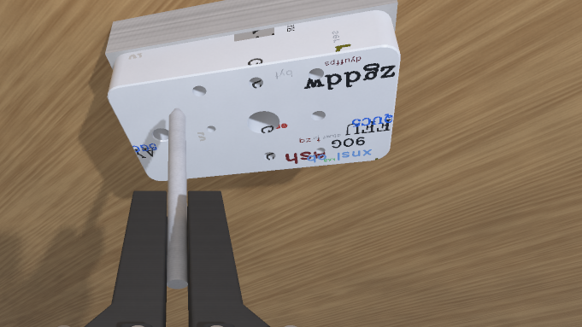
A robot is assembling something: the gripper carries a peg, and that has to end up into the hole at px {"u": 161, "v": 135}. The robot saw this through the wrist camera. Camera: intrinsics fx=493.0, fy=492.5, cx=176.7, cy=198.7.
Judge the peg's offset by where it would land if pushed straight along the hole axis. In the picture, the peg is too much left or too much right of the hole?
Too much right

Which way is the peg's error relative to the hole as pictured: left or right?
Right

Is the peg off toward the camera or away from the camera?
toward the camera

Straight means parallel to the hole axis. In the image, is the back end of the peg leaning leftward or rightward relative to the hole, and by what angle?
Rightward, 5°

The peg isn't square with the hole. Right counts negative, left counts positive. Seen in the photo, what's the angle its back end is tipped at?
-5°

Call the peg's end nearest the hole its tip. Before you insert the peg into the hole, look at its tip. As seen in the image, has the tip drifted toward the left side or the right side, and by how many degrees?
The left side, 5 degrees
